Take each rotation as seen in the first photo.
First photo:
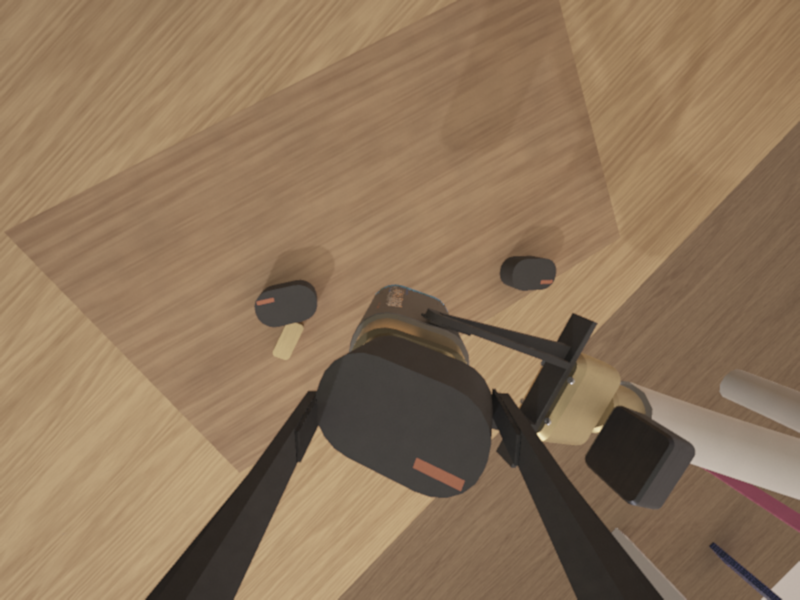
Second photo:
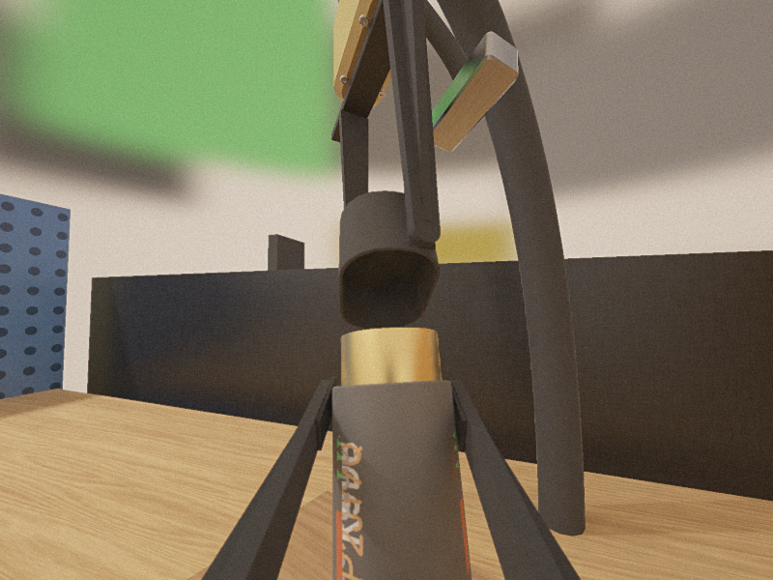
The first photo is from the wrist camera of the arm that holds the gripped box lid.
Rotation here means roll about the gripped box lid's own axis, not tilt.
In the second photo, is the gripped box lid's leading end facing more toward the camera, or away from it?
Toward
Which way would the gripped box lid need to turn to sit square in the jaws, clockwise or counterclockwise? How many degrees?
Counterclockwise, 17.3 degrees
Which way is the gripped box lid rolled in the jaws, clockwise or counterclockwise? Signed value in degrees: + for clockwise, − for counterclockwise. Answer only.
17.3
